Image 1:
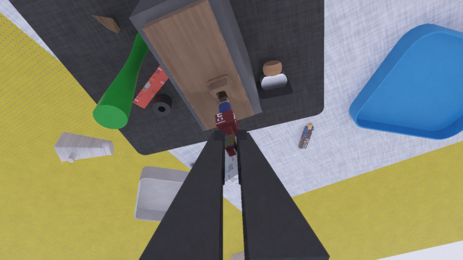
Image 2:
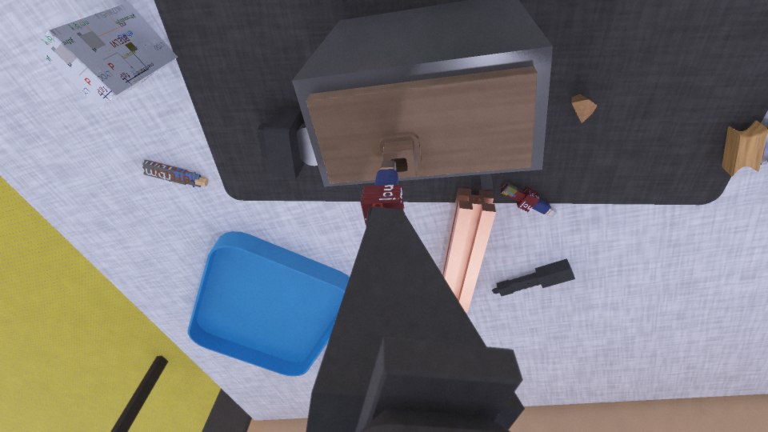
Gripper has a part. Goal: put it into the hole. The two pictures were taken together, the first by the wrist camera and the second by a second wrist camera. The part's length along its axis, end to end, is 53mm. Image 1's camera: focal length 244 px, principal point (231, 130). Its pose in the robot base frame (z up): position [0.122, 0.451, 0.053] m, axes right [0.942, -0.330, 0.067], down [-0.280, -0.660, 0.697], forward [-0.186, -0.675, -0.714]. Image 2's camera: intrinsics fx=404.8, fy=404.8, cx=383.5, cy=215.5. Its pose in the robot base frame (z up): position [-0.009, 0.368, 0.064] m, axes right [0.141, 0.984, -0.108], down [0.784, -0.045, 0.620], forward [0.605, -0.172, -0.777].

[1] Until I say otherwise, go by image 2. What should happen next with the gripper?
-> Tilt the part's tail end 3 degrees toward the camera, pivoting on its tip. Shift the part 5 mm right and 1 mm toward the camera. Then push it straight in.
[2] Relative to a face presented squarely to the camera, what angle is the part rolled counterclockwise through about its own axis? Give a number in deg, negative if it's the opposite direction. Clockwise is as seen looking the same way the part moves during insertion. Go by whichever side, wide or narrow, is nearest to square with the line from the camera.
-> 15
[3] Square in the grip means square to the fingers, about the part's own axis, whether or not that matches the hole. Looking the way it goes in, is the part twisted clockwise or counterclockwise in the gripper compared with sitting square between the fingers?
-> It's twisted counterclockwise in the gripper.
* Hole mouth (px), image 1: (221, 95)
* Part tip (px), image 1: (224, 100)
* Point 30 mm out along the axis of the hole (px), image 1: (223, 121)
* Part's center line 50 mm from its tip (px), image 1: (231, 147)
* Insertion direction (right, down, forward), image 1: [-0.07, -0.70, 0.71]
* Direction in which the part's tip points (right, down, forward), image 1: [-0.11, -0.68, 0.72]
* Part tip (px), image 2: (389, 166)
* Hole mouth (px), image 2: (399, 165)
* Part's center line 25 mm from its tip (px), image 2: (383, 199)
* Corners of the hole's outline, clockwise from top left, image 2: (390, 159), (406, 157), (408, 171), (392, 172)
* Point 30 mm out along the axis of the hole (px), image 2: (393, 203)
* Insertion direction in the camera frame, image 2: [0.11, -0.62, 0.78]
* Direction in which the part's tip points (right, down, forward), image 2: [0.10, -0.66, 0.75]
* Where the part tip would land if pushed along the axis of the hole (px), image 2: (389, 165)
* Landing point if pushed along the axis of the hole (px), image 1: (224, 100)
